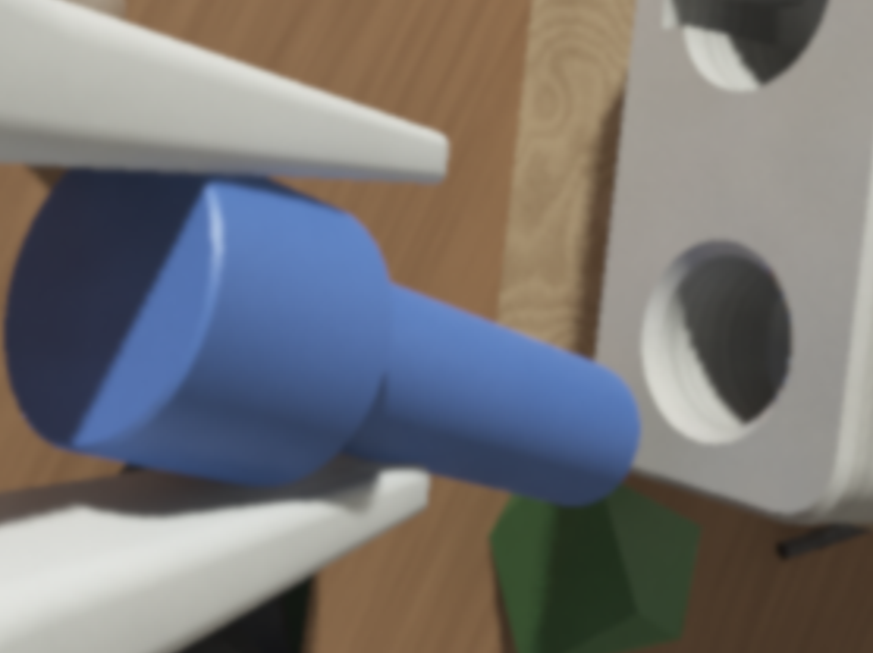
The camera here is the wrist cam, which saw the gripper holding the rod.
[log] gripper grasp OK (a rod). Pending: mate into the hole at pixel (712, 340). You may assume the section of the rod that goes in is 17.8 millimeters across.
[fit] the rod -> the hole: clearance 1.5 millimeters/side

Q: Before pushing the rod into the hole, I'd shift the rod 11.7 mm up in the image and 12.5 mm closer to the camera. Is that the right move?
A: No. Tilt the rod's tail end 10 deg down in the image and 19 deg farther from the camera, pivoting on its tip. Then make that move, and slide it straight in.
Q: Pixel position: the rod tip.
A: (574, 432)
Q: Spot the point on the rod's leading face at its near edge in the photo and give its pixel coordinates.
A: (639, 441)
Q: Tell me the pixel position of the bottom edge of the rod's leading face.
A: (566, 505)
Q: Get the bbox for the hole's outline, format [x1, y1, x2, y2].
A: [651, 253, 781, 429]
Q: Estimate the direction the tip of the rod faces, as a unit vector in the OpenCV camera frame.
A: [0.66, 0.25, 0.71]
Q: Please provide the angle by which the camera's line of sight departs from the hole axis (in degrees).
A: 45 deg
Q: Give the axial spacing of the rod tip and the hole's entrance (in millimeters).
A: 10.2 mm
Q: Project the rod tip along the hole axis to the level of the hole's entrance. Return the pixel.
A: (638, 433)
